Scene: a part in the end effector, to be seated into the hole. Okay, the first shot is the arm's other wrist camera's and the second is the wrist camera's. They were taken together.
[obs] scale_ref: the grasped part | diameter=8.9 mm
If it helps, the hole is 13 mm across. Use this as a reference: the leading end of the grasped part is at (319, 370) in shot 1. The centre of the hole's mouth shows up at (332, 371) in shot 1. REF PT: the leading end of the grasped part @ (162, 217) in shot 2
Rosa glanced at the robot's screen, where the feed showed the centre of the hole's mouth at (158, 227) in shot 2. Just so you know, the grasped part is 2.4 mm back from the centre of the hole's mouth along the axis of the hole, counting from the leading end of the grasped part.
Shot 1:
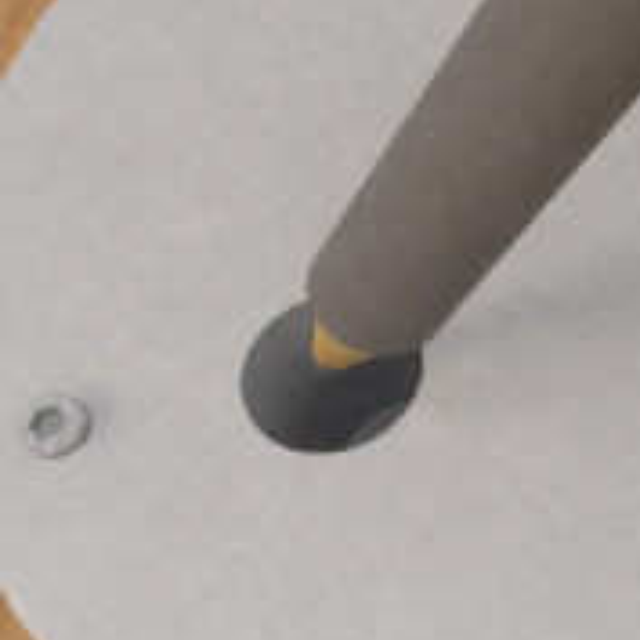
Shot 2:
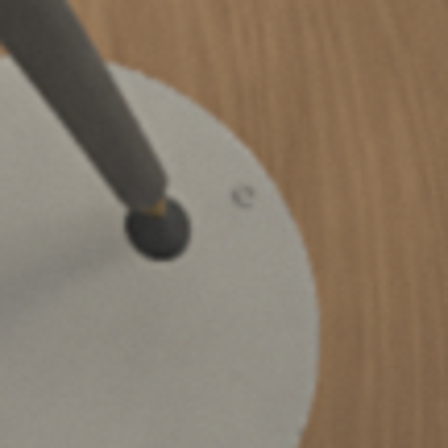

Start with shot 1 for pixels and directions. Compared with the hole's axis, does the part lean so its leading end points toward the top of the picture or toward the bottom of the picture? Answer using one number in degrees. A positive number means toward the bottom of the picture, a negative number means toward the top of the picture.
-1
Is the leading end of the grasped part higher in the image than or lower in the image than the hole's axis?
Lower
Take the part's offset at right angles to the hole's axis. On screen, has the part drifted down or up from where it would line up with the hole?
Down
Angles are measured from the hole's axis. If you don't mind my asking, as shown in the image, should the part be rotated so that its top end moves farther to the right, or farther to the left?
Its top end should move 30° farther to the left.
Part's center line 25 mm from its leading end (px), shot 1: (405, 256)
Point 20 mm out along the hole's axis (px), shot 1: (230, 254)
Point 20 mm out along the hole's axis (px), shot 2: (198, 184)
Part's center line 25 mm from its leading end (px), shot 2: (131, 168)
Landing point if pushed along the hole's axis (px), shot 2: (157, 222)
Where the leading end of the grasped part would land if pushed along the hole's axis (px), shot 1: (330, 382)
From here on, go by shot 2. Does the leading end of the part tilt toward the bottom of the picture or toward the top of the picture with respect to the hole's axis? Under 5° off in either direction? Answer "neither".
neither
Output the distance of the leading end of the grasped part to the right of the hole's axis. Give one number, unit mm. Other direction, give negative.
0.0
